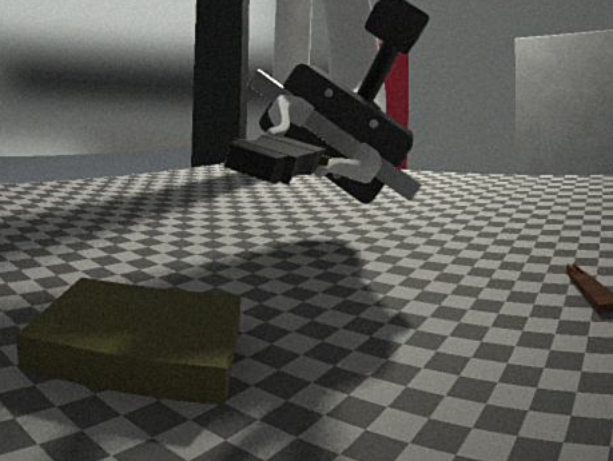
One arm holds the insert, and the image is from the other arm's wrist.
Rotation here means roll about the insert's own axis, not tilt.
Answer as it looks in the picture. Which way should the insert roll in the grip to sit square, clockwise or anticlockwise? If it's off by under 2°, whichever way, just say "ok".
clockwise

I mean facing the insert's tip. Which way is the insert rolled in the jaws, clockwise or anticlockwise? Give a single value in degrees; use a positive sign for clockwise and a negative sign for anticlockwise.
-20

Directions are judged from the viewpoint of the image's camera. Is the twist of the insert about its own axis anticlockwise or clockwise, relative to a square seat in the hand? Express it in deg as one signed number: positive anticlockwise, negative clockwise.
20
